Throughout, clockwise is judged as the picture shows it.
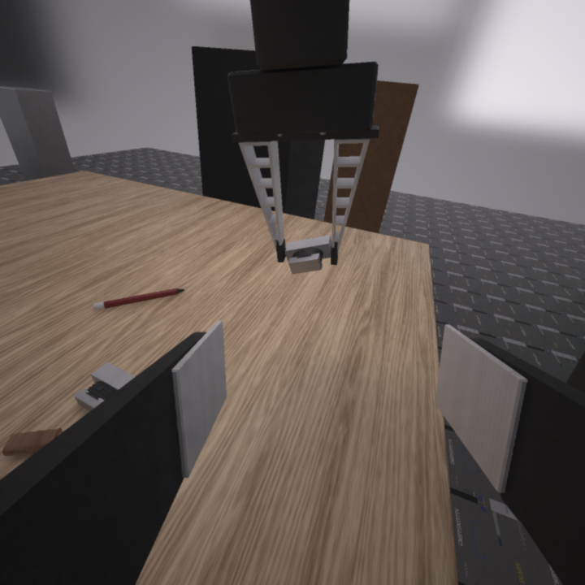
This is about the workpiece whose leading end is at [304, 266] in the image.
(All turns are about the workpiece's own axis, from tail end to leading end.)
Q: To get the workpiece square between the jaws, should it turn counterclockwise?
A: No
